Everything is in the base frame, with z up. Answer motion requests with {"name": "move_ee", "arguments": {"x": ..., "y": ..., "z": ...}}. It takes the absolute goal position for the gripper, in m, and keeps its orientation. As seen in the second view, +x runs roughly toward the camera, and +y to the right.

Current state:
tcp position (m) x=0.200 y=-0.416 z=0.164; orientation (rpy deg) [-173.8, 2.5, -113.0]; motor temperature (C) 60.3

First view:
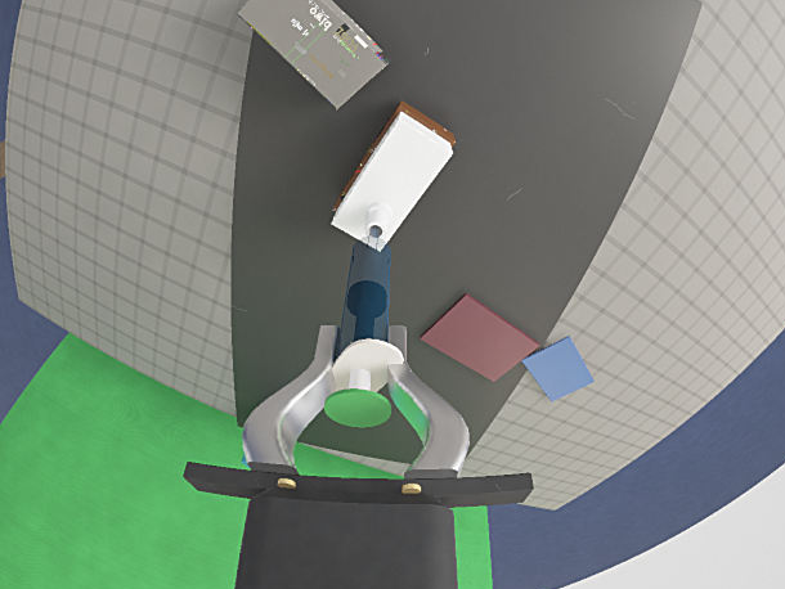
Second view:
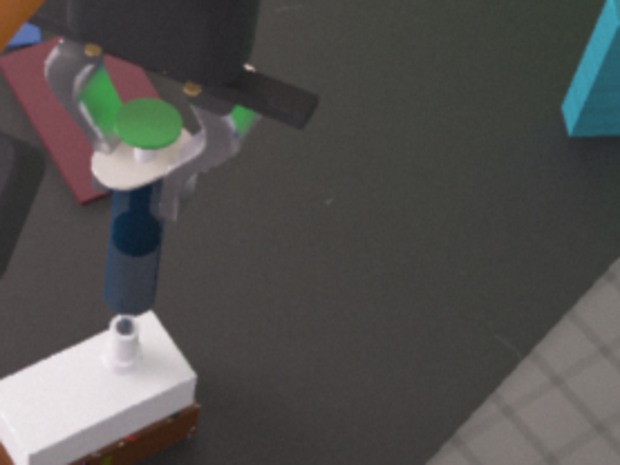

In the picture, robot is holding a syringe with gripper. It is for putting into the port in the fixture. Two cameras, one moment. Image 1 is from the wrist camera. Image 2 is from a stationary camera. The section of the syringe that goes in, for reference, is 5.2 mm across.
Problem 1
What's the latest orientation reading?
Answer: [-173.8, 2.5, -113.0]
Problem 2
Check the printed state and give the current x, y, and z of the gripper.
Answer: x=0.200 y=-0.416 z=0.164
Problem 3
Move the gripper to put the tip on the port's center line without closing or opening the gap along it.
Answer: {"name": "move_ee", "arguments": {"x": 0.199, "y": -0.416, "z": 0.164}}
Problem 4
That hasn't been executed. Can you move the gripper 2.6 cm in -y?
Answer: {"name": "move_ee", "arguments": {"x": 0.200, "y": -0.442, "z": 0.164}}
